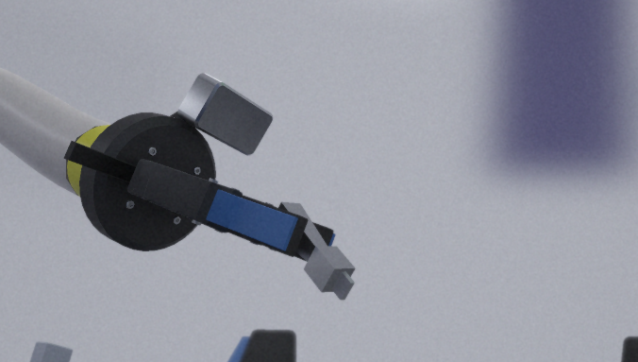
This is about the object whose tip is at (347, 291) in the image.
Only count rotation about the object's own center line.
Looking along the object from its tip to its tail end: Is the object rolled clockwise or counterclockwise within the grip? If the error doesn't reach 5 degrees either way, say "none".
counterclockwise
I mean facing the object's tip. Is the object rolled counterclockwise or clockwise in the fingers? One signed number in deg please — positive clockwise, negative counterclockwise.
-16.3
